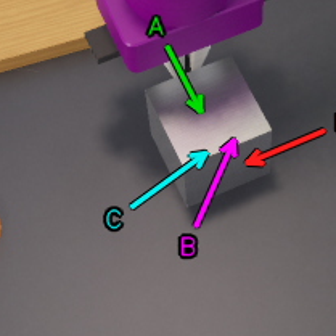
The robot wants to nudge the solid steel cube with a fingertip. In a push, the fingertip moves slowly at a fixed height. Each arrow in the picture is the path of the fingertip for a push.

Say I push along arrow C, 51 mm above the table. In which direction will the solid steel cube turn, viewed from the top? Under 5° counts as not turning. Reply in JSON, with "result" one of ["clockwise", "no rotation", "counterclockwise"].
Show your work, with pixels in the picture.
The push goes from (132, 206) to (205, 153).
In the picture, it goes mostly right.
The center of mass is at (209, 132). Projected to the push's height, it's at (208, 114).
The push's line passes below the center of mass.
Pushing right, below the center of mass, turns it counterclockwise.
Answer: {"result": "counterclockwise"}
